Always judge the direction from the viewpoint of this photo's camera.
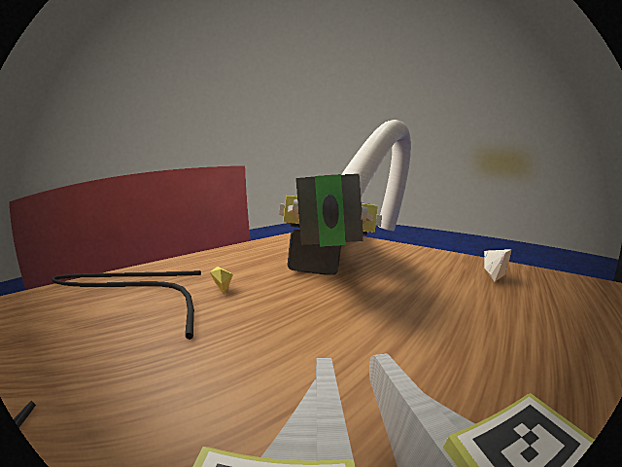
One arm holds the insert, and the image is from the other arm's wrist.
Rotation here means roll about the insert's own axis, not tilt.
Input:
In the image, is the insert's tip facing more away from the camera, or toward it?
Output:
Toward

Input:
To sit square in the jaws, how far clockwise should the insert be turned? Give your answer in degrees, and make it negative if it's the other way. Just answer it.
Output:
10.2
